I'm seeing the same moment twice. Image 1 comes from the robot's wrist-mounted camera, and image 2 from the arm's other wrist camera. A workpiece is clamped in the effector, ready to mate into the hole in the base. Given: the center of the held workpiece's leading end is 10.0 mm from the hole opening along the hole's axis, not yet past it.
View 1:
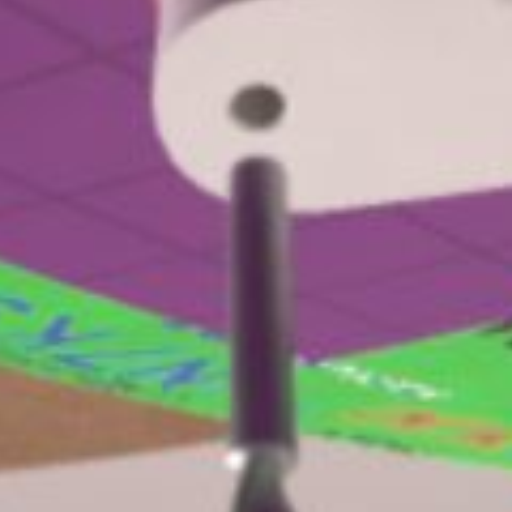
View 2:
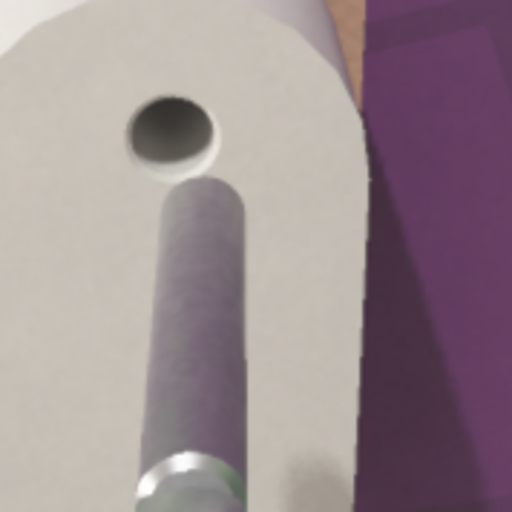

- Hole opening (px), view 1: [259, 108]
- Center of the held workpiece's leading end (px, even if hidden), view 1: [257, 171]
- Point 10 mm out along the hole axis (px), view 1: [257, 185]
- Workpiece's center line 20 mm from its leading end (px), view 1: [261, 364]
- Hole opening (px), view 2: [172, 138]
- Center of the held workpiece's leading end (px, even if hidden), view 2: [203, 211]
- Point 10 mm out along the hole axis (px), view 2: [174, 206]
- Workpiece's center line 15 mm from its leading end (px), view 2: [197, 343]
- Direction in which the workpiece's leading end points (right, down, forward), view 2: [-0.06, -0.27, 0.96]
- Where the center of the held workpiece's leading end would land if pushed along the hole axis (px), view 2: [198, 143]
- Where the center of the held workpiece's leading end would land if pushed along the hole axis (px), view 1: [259, 94]
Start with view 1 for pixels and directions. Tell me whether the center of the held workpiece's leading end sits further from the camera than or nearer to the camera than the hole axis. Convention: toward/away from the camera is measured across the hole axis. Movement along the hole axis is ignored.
Nearer
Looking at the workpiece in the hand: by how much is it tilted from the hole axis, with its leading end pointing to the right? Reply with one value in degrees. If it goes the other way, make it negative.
-2
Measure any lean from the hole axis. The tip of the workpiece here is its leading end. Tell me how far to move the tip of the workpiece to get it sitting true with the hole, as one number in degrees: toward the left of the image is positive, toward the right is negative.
-2°
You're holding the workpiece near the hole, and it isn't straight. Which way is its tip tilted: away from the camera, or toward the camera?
toward
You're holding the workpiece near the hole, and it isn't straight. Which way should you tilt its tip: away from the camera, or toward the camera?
away
